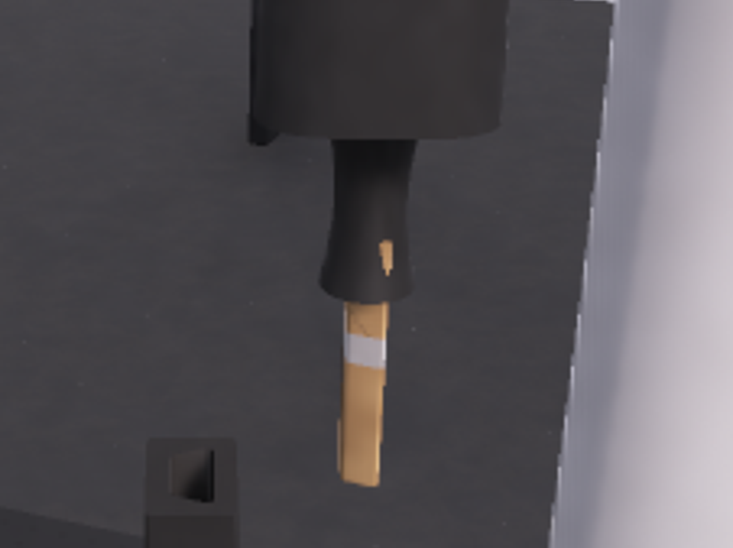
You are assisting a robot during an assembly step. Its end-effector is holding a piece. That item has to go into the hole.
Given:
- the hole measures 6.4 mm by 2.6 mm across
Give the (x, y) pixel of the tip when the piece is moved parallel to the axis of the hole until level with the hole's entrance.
[357, 470]
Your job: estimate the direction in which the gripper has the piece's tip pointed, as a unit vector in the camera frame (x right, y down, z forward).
[0.00, 0.87, 0.49]
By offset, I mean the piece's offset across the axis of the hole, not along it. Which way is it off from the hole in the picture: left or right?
Right
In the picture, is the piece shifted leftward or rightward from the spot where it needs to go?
It's shifted rightward.
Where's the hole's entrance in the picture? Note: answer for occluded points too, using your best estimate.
[191, 474]
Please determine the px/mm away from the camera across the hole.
8.6
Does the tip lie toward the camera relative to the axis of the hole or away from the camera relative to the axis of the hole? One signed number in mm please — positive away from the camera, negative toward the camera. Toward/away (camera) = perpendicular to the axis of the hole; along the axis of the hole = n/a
1
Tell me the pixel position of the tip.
[357, 465]
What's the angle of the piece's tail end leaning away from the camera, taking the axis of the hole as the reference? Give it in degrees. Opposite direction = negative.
4
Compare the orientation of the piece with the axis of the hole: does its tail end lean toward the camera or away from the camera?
Away
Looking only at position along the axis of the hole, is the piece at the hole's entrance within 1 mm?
Yes
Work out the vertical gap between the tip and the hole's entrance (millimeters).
0
